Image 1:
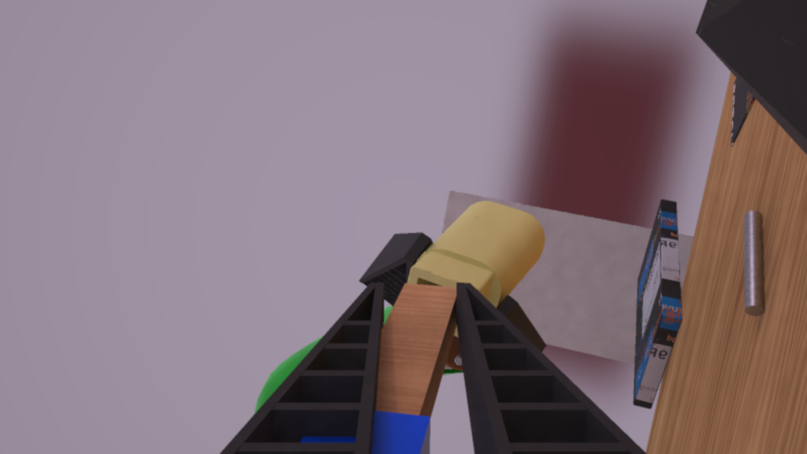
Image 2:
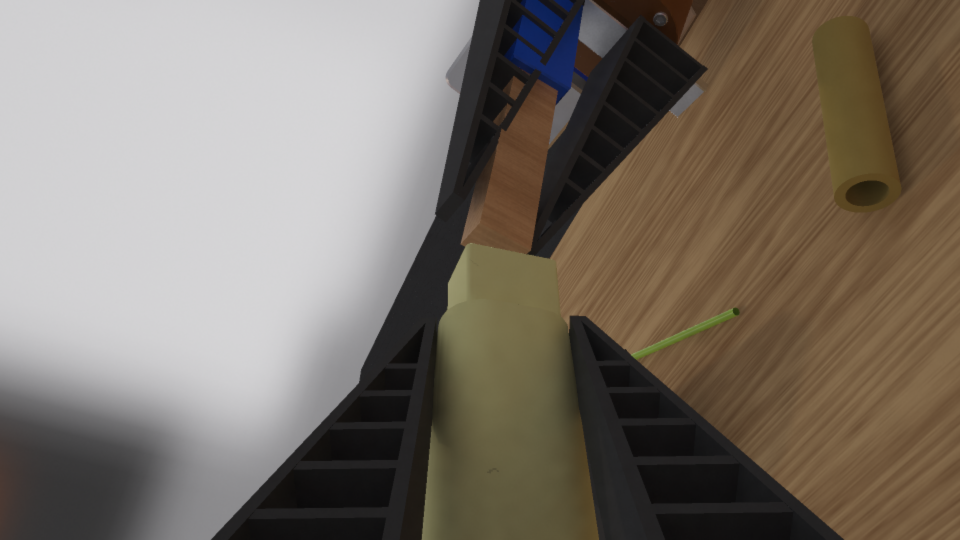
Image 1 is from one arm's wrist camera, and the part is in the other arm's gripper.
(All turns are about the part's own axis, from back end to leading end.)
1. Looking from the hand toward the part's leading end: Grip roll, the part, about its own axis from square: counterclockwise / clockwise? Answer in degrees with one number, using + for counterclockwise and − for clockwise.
-18
